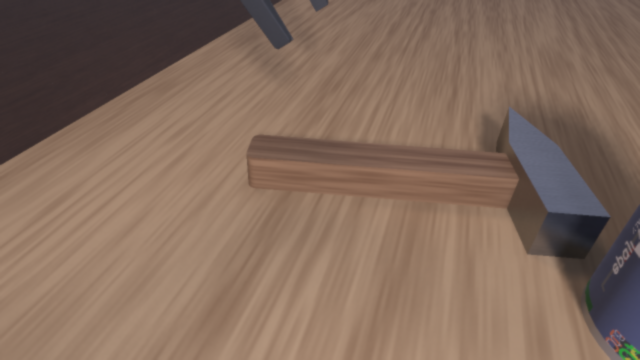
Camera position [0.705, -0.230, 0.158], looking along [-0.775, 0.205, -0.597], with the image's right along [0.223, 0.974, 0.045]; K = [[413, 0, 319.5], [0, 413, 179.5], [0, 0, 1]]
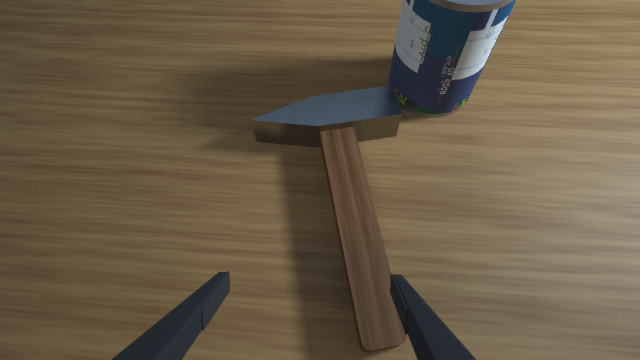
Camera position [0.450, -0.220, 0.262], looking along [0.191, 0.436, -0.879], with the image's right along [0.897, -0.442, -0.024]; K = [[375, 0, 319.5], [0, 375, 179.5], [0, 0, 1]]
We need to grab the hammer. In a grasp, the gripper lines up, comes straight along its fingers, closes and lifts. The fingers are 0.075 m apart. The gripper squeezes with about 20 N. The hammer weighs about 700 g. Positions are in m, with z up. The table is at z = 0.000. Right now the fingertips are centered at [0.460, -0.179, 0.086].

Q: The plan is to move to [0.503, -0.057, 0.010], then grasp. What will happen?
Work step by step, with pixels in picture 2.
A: Open fingertips: [251, 144] and [343, 144]
Their height above the table: 0.010 m
Way in: a finger hits the hammer at [344, 150].
Answer: A finger hits the hammer on the way in.
